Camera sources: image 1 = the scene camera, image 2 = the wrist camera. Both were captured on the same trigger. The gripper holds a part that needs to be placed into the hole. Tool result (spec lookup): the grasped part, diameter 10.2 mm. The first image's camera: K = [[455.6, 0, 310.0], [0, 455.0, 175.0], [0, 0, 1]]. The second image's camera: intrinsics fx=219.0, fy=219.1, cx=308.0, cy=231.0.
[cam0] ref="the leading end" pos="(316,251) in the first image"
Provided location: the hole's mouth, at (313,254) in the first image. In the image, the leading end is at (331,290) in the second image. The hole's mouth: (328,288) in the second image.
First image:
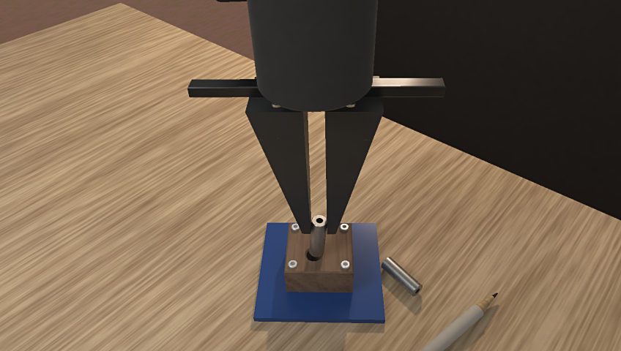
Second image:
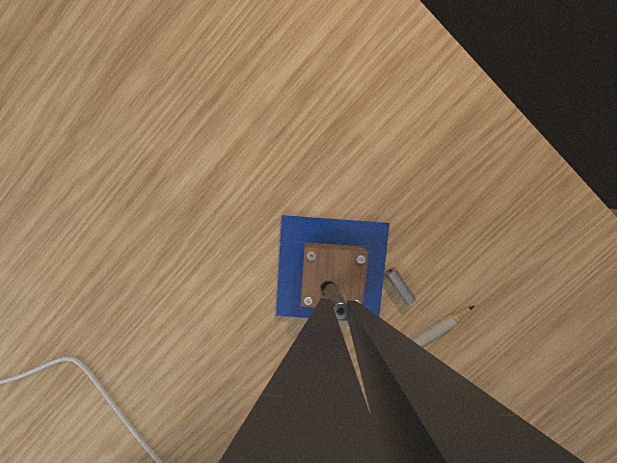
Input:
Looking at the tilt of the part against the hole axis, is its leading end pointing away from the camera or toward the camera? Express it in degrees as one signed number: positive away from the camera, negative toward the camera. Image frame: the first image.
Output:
0.4

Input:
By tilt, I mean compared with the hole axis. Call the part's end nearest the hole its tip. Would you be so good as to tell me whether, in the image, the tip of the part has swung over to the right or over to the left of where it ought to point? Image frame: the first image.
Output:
It has swung 4.9° over to the left.

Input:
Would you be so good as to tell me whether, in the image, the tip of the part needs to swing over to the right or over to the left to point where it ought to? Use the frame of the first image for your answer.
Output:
It needs to swing 4.9° over to the right.
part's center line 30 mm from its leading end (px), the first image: (319,221)
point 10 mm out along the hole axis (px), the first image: (313,244)
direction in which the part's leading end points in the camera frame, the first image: [-0.05, 0.74, 0.67]
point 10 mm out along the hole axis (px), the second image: (329,294)
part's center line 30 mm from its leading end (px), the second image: (340,310)
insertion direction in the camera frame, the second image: [0.01, -0.11, 0.99]
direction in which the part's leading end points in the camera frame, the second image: [-0.07, -0.12, 0.99]
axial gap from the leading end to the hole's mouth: 3 mm
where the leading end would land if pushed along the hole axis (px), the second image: (330,289)
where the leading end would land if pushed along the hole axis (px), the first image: (316,254)
